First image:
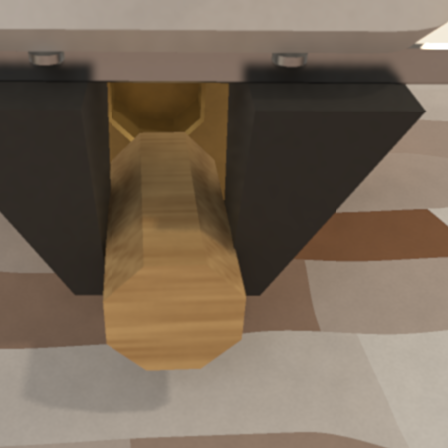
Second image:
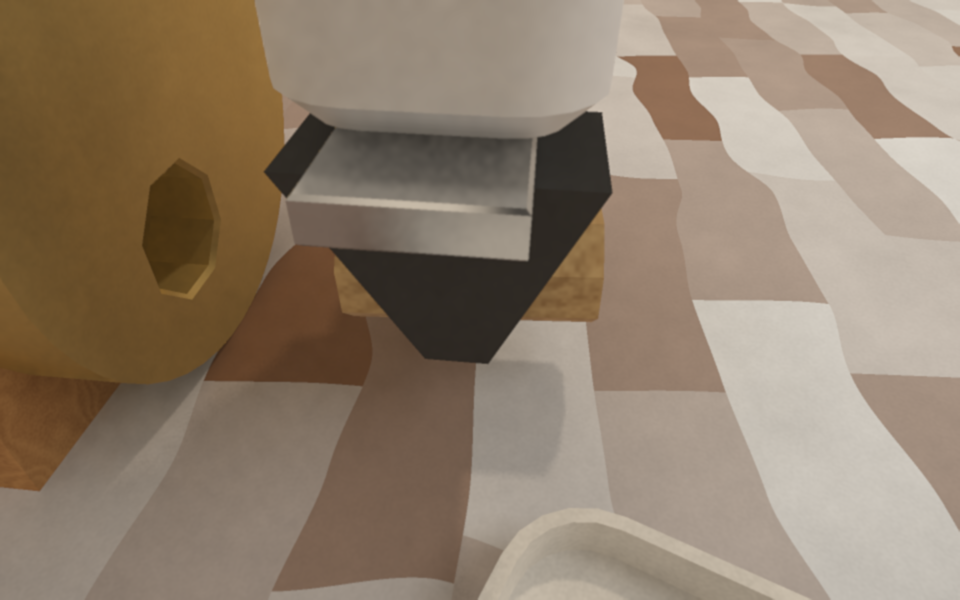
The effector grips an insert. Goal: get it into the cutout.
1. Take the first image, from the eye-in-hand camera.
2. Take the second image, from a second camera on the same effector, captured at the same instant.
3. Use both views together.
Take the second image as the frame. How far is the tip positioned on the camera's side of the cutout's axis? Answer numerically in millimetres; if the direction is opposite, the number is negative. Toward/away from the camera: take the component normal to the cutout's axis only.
-4.7

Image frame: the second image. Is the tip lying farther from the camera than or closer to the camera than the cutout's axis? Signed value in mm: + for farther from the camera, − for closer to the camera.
4.7

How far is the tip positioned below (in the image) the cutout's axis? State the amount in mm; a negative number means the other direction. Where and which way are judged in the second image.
2.9

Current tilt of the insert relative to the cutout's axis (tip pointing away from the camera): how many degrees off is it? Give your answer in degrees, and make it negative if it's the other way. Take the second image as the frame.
-1
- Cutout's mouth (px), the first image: x=155, y=102
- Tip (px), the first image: x=162, y=180
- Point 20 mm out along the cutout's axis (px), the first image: x=154, y=135
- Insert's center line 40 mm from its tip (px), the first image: x=171, y=288
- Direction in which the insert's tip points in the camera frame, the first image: [-0.05, -0.61, 0.79]
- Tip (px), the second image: x=351, y=256
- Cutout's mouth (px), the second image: x=185, y=231
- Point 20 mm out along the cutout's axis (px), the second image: x=282, y=237
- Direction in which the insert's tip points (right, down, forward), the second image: [-1.00, -0.02, 0.06]
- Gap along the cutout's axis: 32.6 mm
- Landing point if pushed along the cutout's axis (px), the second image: x=197, y=245
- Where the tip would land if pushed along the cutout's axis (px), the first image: x=163, y=119

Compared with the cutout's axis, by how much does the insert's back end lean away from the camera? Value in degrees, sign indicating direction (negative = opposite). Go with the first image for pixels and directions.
-1
